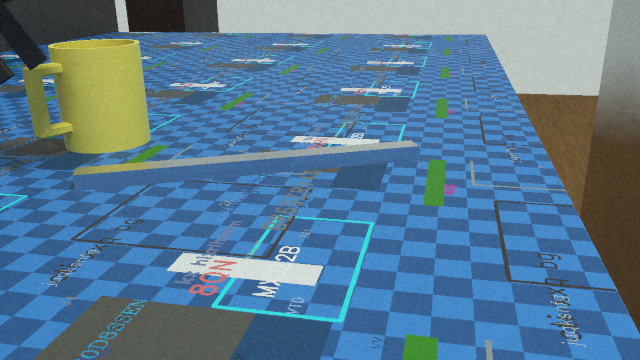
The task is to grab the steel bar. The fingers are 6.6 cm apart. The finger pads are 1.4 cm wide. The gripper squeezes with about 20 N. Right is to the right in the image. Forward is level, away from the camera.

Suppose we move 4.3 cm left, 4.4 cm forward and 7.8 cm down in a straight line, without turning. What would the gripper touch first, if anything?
Nothing
